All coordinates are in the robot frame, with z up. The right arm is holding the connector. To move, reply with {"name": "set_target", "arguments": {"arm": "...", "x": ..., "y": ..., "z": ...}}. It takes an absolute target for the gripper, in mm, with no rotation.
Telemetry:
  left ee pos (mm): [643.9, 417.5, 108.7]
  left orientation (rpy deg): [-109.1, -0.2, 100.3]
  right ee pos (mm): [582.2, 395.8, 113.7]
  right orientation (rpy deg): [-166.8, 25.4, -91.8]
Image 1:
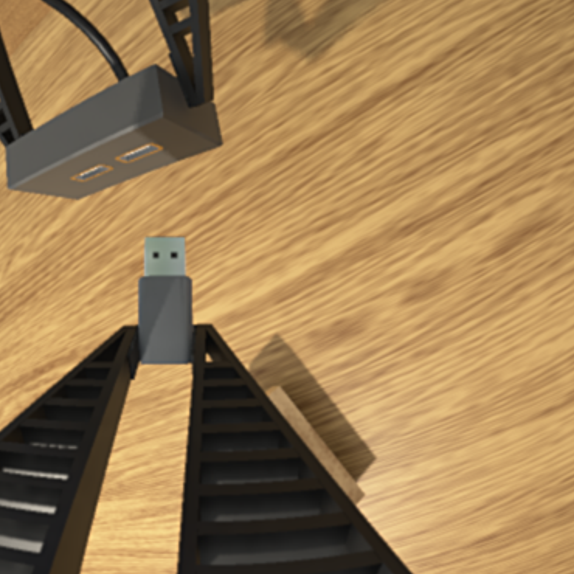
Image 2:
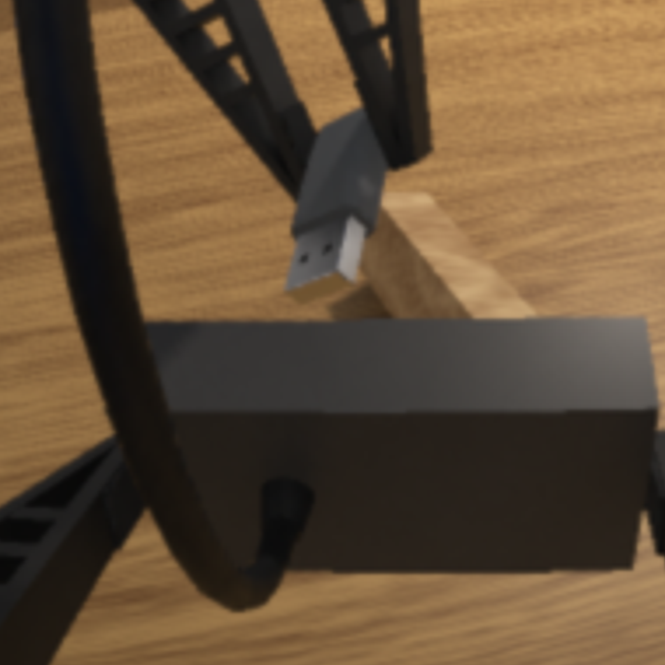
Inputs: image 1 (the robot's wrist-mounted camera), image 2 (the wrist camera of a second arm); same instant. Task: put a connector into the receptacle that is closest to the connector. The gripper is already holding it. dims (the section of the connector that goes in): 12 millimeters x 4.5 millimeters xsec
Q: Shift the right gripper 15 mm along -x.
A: {"name": "set_target", "arguments": {"arm": "right", "x": 567.2, "y": 395.8, "z": 113.7}}
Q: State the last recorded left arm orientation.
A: [-109.1, -0.2, 100.3]
